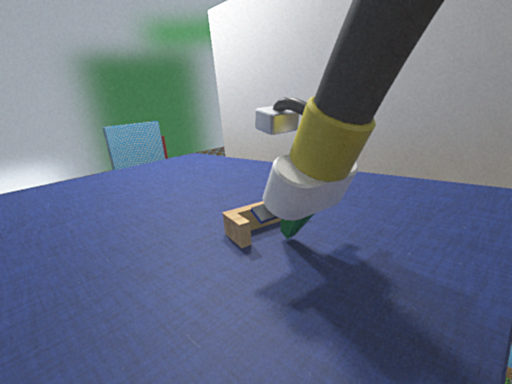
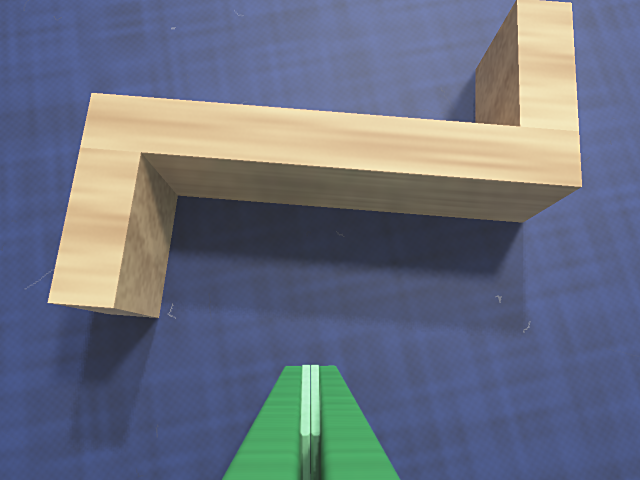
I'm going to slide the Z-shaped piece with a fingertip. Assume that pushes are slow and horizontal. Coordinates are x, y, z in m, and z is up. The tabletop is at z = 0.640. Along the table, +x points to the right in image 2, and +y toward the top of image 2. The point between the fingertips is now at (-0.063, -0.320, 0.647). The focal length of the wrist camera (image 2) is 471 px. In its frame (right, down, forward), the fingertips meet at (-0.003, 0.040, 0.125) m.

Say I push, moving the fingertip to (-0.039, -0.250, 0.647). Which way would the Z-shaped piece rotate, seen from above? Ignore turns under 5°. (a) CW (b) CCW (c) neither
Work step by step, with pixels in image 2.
The push goes from (310, 389) to (389, 145).
In image 2, it goes mostly up.
The center of mass is at (330, 164). Projected to the push's height, it's at (329, 176).
The push's line passes right of the center of mass.
Pushing up, right of the center of mass, turns it counterclockwise.
Answer: b
